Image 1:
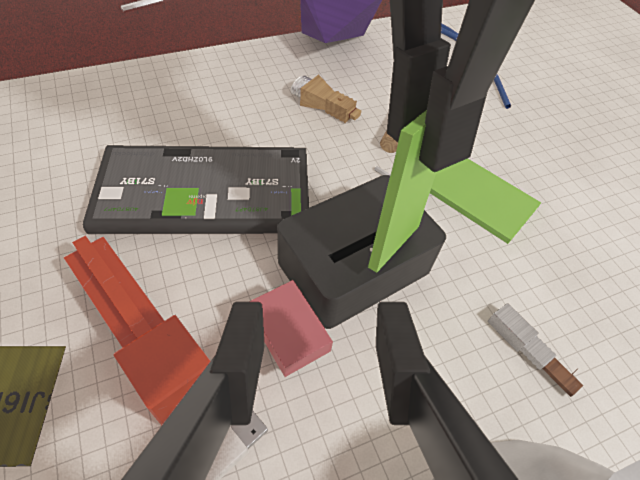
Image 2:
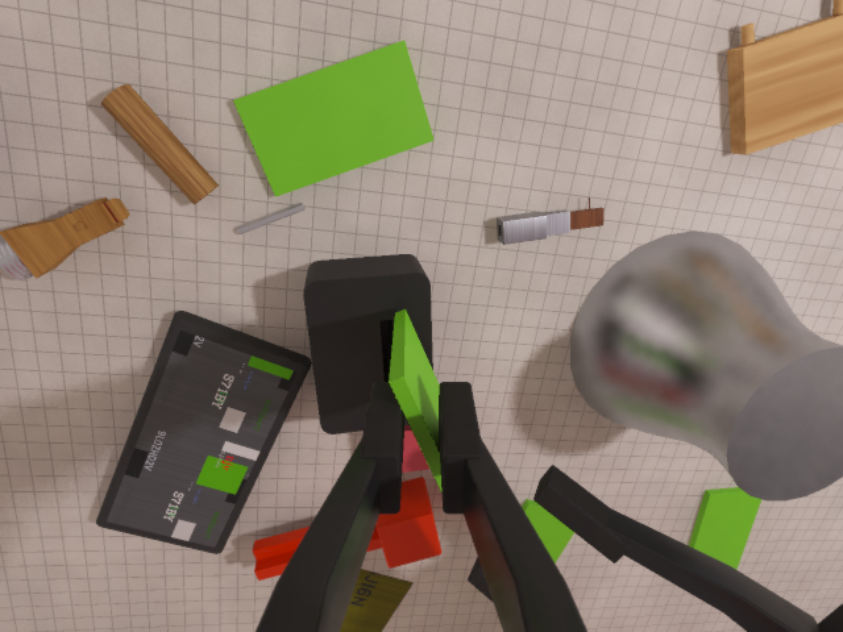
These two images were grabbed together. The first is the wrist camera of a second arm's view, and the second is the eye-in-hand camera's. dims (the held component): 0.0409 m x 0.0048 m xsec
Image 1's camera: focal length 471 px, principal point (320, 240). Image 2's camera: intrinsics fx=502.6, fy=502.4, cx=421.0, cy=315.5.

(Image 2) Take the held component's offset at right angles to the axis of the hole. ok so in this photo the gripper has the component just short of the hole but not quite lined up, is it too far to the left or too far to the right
too far to the right

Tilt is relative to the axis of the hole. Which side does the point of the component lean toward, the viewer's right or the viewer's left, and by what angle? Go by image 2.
The viewer's right, 6°

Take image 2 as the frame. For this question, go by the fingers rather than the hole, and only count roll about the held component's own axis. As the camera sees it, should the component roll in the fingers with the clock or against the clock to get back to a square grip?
with the clock

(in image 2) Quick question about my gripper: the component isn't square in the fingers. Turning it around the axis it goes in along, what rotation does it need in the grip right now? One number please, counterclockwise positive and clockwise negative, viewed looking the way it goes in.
-23°

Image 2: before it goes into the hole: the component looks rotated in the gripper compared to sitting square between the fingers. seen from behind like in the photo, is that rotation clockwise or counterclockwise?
counterclockwise

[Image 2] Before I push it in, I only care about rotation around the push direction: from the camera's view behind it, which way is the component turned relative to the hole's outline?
Counterclockwise

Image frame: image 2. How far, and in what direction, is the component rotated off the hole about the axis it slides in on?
20 degrees counterclockwise

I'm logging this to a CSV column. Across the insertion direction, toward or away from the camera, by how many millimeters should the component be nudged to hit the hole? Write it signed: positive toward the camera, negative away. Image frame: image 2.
-4.6

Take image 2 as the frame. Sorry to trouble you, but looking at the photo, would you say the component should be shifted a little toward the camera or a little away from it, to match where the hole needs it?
away

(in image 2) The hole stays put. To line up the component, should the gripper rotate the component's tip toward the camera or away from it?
Rotate the tip 7° toward the camera.
